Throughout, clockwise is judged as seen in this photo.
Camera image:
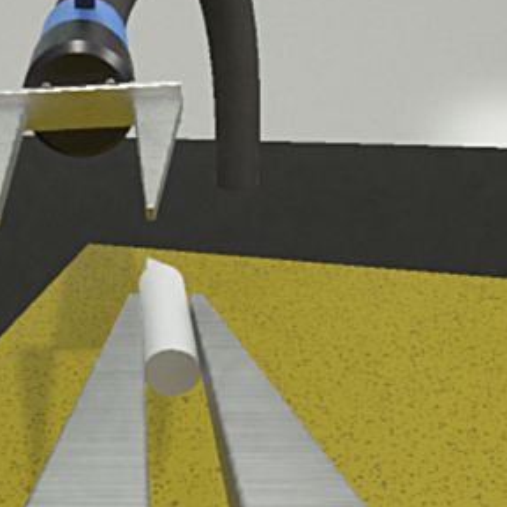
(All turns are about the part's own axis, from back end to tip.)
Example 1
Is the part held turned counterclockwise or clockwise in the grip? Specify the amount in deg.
clockwise, 23°
